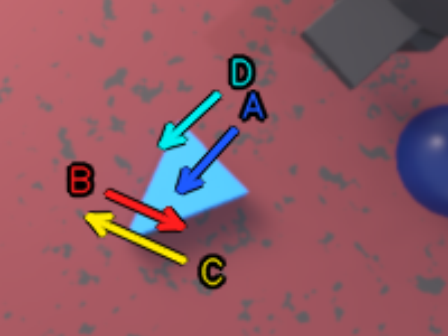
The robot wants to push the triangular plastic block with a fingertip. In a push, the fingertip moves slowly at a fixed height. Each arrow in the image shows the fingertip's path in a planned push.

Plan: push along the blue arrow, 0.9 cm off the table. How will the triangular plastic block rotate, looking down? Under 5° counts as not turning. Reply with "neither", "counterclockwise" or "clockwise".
neither
